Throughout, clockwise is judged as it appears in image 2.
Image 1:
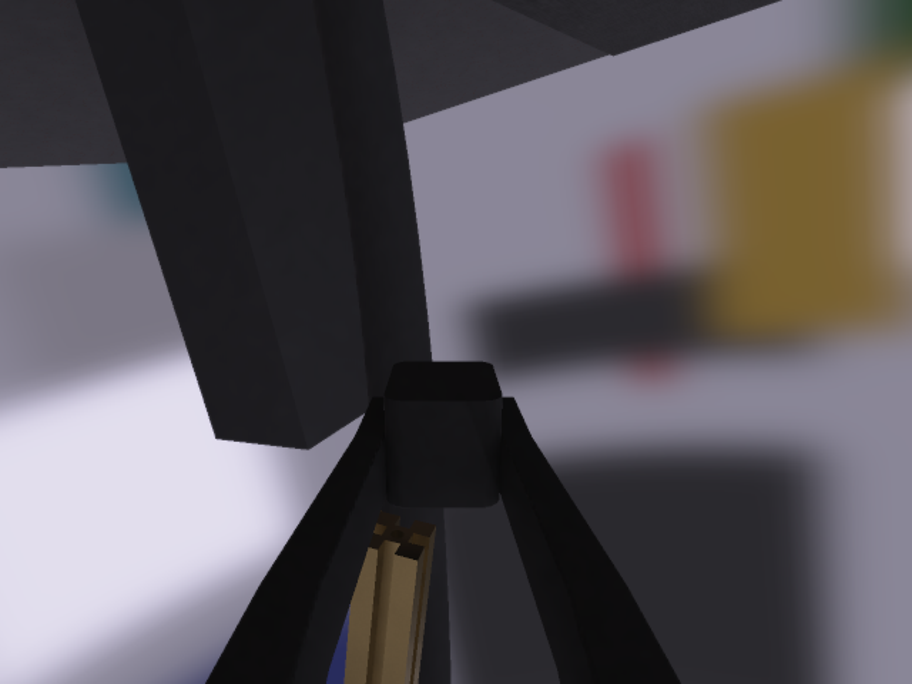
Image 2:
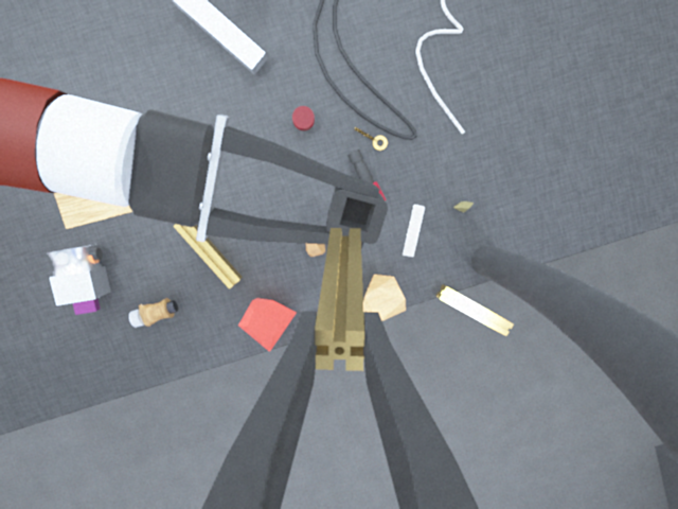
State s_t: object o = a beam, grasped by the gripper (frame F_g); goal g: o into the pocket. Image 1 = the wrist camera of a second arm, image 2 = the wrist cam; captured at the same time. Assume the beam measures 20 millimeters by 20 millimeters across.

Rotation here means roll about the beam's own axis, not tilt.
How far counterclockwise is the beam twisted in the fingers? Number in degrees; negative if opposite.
0
